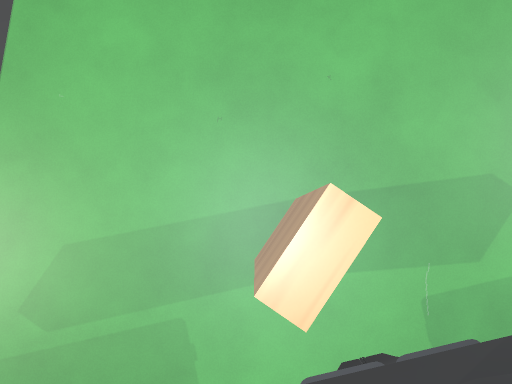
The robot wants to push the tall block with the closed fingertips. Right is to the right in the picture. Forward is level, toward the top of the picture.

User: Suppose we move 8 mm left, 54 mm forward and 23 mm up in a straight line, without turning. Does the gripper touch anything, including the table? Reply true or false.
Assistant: true
